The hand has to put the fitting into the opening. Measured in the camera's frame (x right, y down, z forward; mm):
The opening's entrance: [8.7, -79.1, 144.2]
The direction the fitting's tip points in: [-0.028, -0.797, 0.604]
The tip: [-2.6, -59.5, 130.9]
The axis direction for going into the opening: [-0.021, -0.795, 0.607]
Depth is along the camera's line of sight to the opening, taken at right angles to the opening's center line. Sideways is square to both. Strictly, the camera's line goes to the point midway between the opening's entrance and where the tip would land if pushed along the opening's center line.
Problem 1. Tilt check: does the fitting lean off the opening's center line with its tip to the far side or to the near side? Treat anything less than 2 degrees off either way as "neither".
neither
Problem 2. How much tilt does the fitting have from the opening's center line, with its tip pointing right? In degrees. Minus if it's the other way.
0
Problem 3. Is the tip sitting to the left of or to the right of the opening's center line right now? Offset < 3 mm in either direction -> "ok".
left
